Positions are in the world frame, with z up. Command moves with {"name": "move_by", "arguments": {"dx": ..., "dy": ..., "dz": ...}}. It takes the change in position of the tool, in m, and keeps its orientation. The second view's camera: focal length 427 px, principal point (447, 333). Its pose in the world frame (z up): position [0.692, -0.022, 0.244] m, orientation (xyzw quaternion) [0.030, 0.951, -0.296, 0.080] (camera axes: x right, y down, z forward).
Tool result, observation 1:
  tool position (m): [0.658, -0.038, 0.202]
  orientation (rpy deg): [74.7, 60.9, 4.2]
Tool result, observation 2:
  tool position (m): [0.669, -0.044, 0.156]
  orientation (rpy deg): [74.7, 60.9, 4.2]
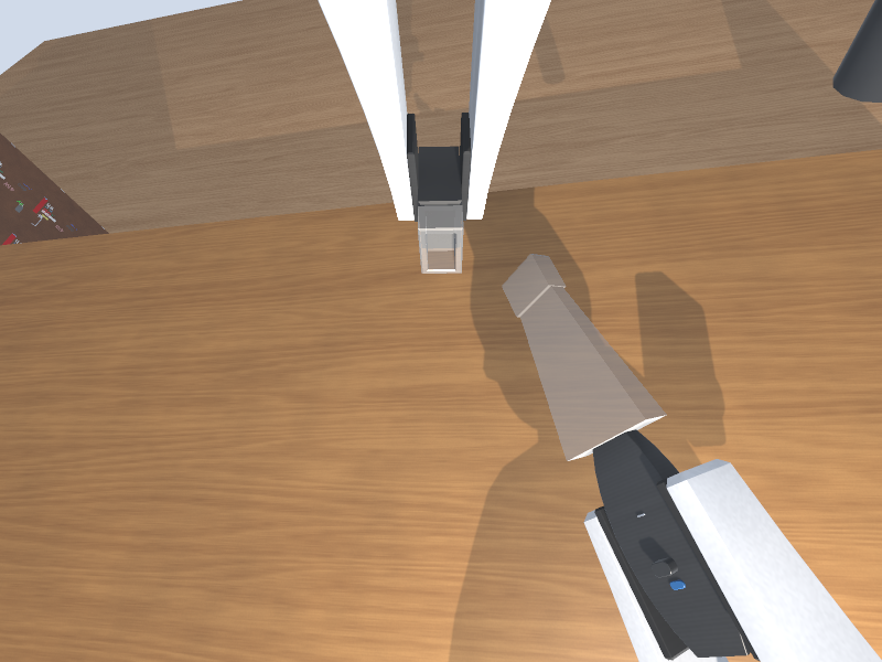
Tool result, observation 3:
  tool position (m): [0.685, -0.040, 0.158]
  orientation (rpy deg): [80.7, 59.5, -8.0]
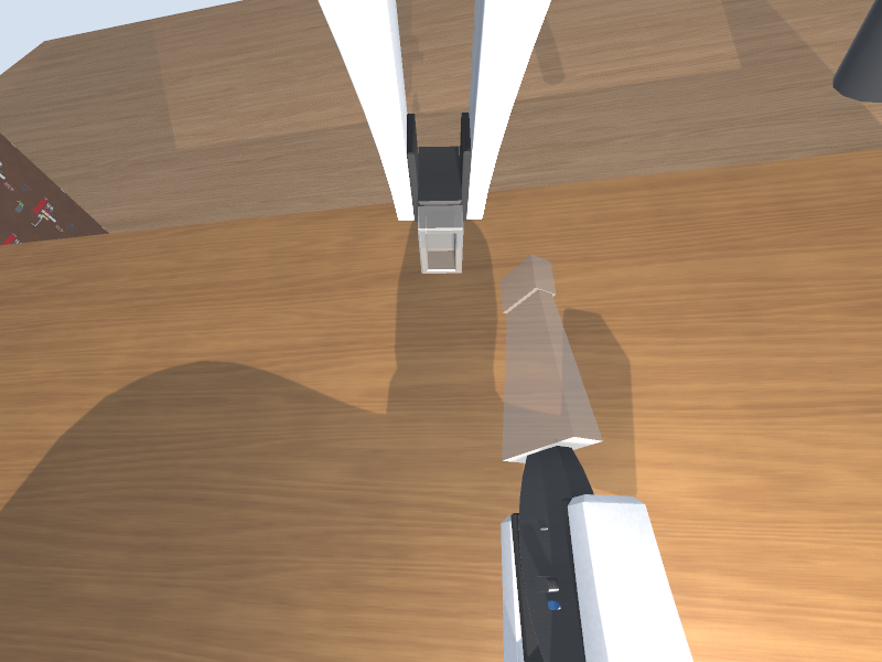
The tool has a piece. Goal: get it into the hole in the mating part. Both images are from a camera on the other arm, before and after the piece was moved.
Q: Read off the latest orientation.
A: [80.7, 59.5, -8.0]
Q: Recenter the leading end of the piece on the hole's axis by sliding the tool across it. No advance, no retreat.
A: {"name": "move_by", "arguments": {"dx": 0.020, "dy": 0.000, "dz": 0.004}}
